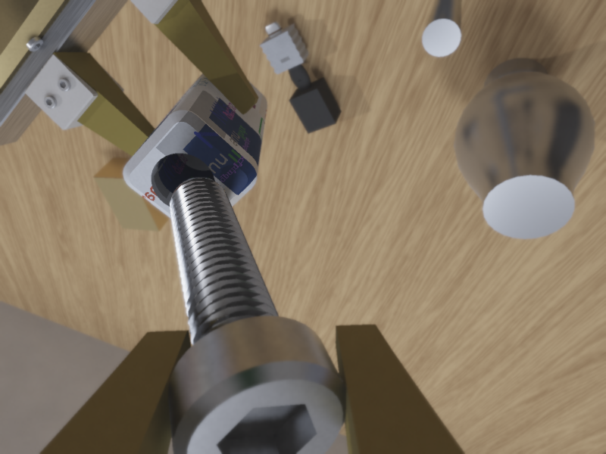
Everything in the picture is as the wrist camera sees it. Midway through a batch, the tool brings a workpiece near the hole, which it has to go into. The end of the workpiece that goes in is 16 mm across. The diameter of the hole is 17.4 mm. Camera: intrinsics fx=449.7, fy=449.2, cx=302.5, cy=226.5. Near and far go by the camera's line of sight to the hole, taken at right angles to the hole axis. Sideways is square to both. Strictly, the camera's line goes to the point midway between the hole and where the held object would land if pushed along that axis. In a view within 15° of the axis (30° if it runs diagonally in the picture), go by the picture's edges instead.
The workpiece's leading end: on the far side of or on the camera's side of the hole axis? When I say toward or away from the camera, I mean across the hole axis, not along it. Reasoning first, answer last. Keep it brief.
Tip at (199,202), hole at (183,183)
Gap along the axis ≈ 2.6 mm
Pushed straight in, it lands at (200,198)
Its miss has a component of 7.4 px away from the camera
Scale that way ≈ 3.2 px/mm
Offset = 7.4 / 3.2 = 2.3 mm
So: far side
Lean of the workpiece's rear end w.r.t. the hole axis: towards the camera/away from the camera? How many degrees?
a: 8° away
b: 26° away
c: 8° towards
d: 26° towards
c
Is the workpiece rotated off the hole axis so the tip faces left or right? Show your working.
Tip at (199,202)
50 mm back along its center line: (233,318)
If it were straight, that would be at (151,329)
The difference has a component of 70.3 px right
At about 5.58 px/mm, that's 70.3 / 5.58 = 12.6 mm
Its rear end leans asin(12.6 / 50) = 15° that way, so its tip points left
So: left
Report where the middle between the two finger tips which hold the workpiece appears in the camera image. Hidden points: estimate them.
(263,336)
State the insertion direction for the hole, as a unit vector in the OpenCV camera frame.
[-0.03, -0.50, 0.87]
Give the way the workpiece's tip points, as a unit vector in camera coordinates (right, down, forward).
[-0.31, -0.47, 0.83]
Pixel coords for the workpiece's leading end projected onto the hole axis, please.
(181,187)
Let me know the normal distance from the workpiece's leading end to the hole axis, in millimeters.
6.4
